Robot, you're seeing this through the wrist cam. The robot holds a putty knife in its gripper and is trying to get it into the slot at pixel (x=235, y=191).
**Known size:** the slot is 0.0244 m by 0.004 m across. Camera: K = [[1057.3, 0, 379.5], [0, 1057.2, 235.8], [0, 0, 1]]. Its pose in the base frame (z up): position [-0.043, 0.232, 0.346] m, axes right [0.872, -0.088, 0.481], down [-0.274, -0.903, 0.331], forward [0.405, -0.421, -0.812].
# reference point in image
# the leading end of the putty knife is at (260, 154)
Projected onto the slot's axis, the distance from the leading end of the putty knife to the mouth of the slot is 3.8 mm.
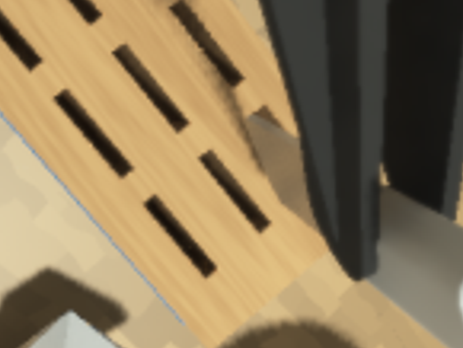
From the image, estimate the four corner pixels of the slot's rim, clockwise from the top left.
(198, 158), (210, 148), (271, 223), (259, 233)

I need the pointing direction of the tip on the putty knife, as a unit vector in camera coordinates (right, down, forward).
[-0.32, -0.22, 0.92]

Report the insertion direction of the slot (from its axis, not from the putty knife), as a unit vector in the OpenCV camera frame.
[-0.32, -0.11, 0.94]

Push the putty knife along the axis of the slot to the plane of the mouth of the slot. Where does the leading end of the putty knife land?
(256, 153)

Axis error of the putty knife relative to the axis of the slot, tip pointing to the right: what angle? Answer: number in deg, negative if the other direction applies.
0

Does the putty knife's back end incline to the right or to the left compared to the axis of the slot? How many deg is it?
0°

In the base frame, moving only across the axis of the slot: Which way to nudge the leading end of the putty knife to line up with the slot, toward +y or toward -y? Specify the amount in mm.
-y, 7.9 mm

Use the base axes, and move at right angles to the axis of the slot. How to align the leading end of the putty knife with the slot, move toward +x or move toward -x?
-x

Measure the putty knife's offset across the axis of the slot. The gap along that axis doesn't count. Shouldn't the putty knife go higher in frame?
No

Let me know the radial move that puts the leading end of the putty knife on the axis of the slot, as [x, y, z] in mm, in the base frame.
[-7.5, -7.9, 1.2]

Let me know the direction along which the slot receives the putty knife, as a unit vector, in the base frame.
[0.13, -0.27, -0.96]

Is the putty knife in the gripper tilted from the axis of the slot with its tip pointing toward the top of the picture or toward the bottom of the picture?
Up

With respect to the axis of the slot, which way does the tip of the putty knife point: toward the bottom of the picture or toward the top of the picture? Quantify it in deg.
Up, 6°

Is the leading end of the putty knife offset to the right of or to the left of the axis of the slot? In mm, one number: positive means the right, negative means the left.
5.6

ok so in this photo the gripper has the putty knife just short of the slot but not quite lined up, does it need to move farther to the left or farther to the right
farther to the left

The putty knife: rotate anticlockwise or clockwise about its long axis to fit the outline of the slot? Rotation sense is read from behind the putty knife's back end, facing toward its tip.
Anticlockwise

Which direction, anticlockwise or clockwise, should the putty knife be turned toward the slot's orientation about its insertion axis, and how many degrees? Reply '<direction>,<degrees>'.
anticlockwise,15

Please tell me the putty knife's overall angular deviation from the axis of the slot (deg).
6°
